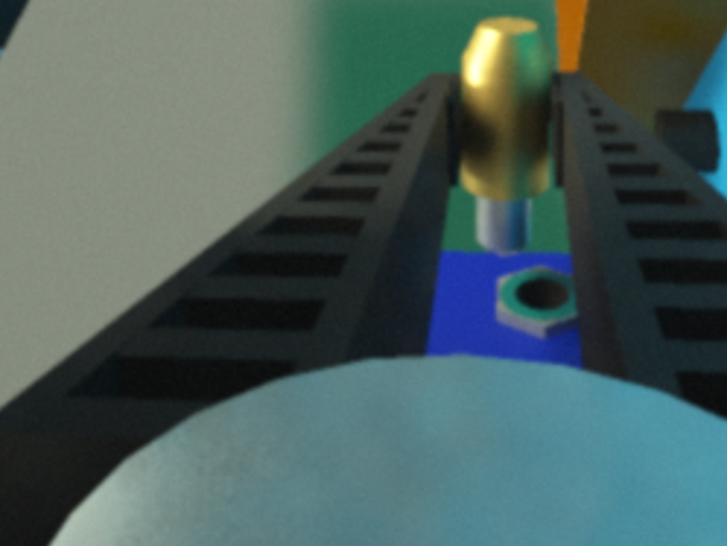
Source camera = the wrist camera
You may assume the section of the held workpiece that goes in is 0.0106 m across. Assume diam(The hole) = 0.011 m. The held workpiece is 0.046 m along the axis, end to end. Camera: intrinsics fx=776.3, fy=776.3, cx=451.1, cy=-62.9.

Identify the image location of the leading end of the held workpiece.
(503, 245)
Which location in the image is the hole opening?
(542, 294)
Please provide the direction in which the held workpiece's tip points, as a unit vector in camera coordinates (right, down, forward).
[-0.01, 0.99, 0.15]
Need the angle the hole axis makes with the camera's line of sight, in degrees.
57°
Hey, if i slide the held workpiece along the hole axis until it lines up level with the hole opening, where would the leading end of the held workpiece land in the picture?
(504, 283)
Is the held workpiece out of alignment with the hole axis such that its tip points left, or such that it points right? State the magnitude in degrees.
left, 3°
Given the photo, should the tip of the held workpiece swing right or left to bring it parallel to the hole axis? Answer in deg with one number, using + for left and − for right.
-3
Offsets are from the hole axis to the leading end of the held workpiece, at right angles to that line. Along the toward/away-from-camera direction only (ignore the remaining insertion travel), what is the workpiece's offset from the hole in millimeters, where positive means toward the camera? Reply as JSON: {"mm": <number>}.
{"mm": -3}
